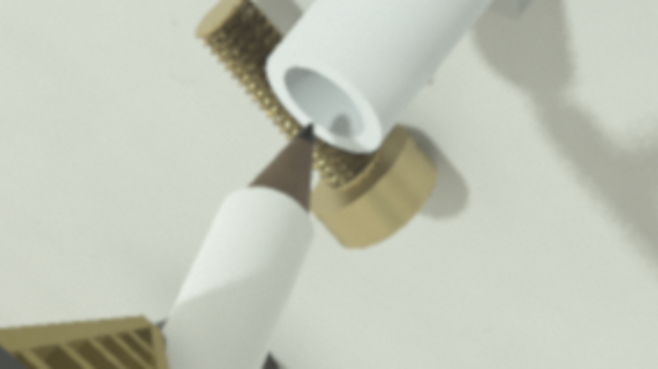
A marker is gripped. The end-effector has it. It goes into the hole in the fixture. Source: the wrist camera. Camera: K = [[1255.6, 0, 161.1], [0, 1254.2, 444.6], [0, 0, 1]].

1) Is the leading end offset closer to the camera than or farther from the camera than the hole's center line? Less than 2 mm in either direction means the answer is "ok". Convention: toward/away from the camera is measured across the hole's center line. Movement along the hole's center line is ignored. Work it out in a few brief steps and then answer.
Leading end at (311,125), hole at (323,102)
Gap along the axis ≈ 2.9 mm
Pushed straight in, it lands at (321,113)
Its miss has a component of 9.4 px farther from the camera
Scale that way ≈ 2.56 px/mm
Offset = 9.4 / 2.56 = 3.7 mm
Answer: Farther

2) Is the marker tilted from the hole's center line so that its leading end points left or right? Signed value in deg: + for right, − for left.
-10

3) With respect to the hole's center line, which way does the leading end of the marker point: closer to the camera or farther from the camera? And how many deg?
Farther, 23°
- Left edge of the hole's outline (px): (285,71)
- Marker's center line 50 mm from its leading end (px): (216,340)
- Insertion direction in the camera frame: [0.61, -0.78, 0.16]
